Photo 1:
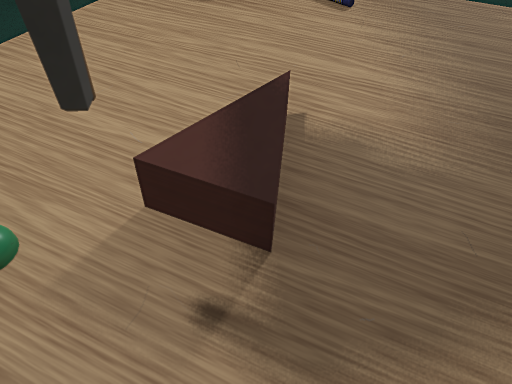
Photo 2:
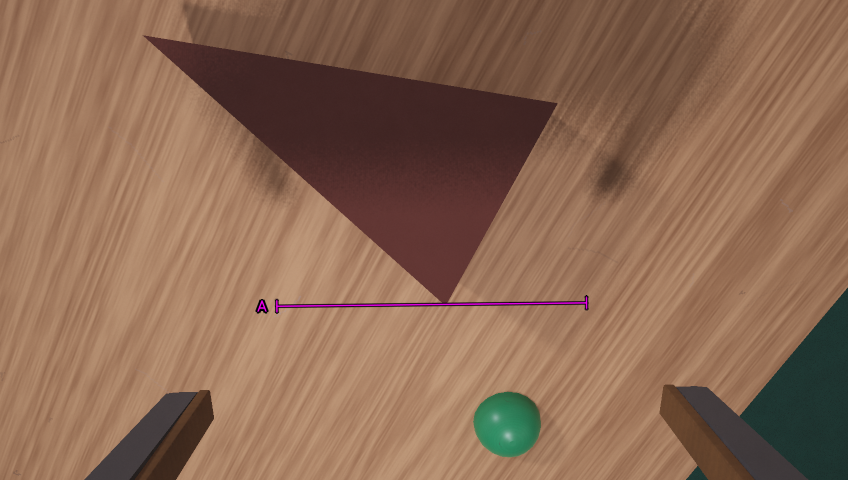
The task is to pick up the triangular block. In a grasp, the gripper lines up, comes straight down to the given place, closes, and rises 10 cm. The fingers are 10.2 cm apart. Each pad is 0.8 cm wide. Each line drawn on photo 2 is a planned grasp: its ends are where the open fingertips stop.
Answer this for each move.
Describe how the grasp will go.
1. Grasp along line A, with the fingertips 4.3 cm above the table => The fingers miss it, and close on air.
